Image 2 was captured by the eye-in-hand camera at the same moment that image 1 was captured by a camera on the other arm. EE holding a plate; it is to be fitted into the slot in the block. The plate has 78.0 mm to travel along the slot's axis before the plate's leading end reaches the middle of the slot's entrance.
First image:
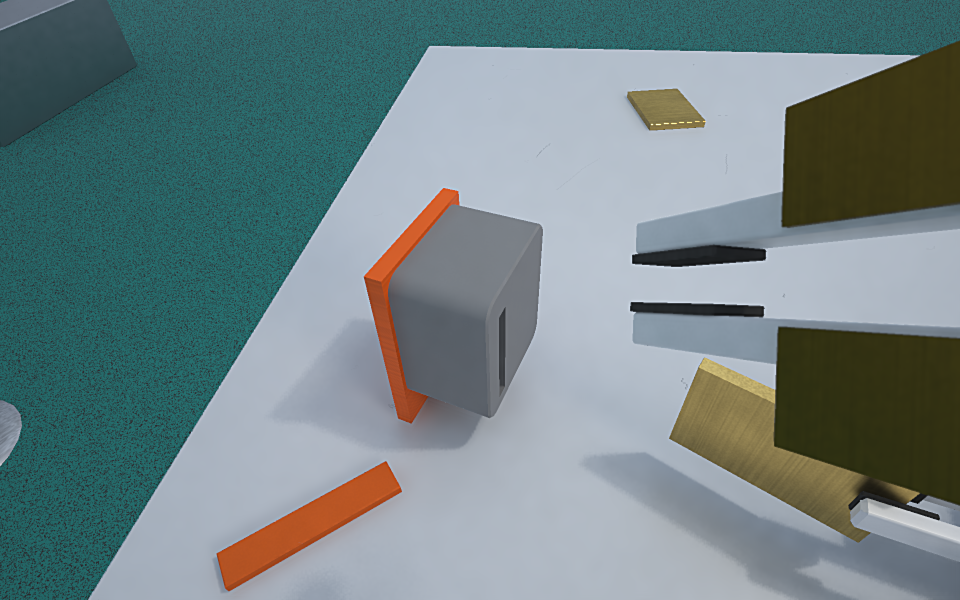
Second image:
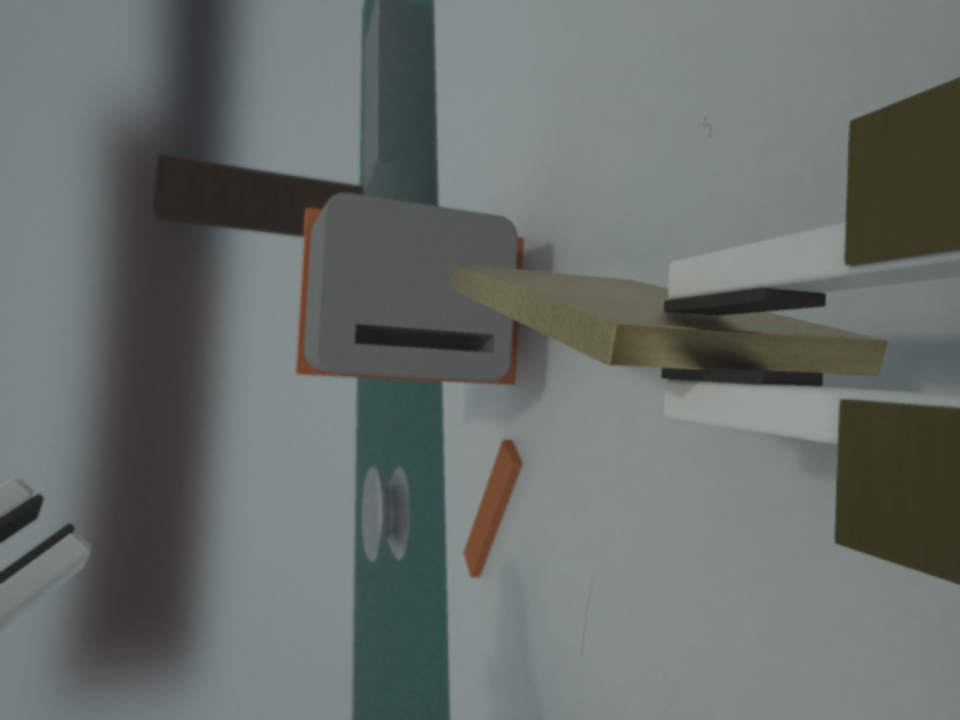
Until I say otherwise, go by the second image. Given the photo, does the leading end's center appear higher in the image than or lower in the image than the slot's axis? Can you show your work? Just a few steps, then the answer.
Leading end at (545, 283), slot at (427, 339)
Gap along the axis ≈ 78.0 mm
Pushed straight in, it lands at (454, 303)
Its miss has a component of 30.8 px up in the image
Scale that way ≈ 2.66 px/mm
Offset = 30.8 / 2.66 = 11.6 mm
So: higher

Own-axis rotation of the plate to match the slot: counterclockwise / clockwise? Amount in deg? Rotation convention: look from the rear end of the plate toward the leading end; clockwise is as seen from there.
1° clockwise

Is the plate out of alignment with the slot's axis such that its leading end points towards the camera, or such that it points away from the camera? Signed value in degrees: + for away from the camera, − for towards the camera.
3

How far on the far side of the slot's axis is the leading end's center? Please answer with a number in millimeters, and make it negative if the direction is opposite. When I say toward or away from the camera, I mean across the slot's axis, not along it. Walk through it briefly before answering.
The second image: leading end at (545, 283), slot at (427, 339)
The first image: leading end at (685, 400), slot at (502, 355)
Let g be the gap along the axis, d the offset away from the second image's camera, and s the offset downward in the second image
s ≈ -11.6 mm
In the second image it looks 32.2 mm out along the axis: 0.27 g + 0.96 d + 0.09 s = 32.2
In the first image it looks 79.7 mm out along the axis: 0.97 g + 0.22 d - 0.1 s = 79.7
Solving: g = 78.1 mm, d = 12.7 mm
So: 12.7

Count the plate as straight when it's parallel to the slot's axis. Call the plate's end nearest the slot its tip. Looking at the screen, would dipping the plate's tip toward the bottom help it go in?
Yes
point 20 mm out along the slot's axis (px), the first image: (545, 369)
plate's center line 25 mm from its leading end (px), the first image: (745, 431)
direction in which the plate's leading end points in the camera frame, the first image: [-0.79, -0.41, 0.45]
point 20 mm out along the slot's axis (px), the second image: (443, 338)
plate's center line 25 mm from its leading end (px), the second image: (592, 298)
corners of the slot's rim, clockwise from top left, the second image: (355, 323), (494, 334), (493, 353), (354, 343)
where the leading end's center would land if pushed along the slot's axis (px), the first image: (513, 347)

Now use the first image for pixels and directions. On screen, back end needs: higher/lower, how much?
Higher, 11°

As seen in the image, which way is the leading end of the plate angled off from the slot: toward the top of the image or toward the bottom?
top
